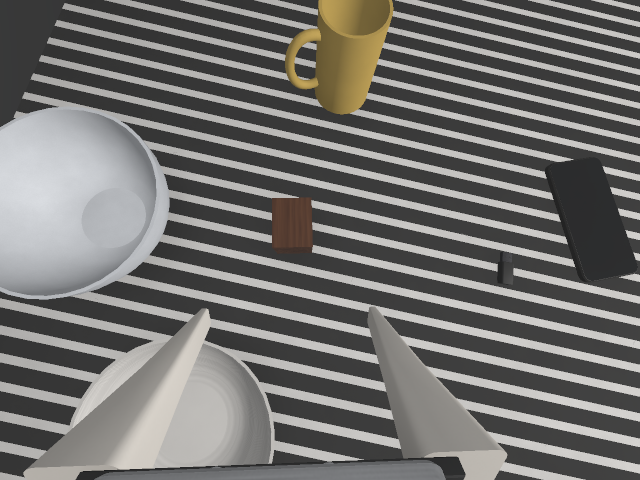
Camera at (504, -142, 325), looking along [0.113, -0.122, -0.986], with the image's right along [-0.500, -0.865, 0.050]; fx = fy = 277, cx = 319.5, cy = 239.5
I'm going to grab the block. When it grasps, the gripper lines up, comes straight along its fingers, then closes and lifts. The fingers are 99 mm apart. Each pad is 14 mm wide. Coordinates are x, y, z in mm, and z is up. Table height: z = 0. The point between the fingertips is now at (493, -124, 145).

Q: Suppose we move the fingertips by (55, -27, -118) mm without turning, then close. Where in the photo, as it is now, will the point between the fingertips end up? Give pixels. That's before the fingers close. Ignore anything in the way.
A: (293, 244)

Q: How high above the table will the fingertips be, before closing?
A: 28 mm

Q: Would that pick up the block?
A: Yes

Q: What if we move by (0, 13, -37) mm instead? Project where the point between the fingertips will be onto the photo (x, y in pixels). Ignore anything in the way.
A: (278, 318)

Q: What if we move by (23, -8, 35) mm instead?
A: (278, 274)

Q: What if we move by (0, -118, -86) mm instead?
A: (399, 243)

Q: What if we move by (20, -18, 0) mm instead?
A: (299, 272)

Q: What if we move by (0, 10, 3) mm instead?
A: (276, 323)

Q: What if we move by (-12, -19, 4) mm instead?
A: (325, 316)

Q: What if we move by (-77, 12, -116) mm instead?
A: (323, 376)

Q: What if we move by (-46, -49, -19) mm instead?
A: (385, 334)
